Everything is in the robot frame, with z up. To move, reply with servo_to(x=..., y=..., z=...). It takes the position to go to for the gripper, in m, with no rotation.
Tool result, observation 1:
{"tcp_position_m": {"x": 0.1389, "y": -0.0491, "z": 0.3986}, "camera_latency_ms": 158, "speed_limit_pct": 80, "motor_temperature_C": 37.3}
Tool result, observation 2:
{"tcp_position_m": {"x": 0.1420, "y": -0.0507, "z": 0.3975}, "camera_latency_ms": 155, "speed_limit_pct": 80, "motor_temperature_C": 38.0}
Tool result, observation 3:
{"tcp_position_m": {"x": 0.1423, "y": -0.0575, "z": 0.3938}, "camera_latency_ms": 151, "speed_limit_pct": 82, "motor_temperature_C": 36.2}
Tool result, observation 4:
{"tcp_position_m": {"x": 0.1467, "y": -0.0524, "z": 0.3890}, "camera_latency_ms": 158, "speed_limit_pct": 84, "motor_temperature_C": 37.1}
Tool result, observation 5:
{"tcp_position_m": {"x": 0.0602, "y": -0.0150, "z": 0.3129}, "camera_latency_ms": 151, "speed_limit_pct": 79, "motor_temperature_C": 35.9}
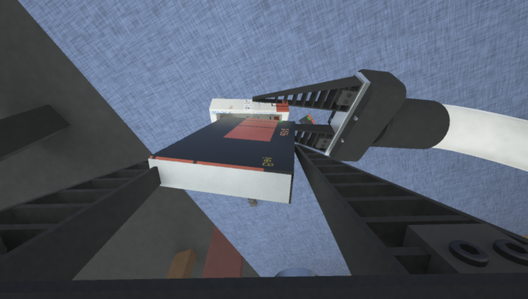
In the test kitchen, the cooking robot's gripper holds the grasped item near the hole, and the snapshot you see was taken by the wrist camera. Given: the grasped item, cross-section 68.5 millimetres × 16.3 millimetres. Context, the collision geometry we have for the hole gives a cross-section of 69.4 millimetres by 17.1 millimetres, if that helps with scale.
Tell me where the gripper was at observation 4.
{"x": 0.1467, "y": -0.0524, "z": 0.3890}
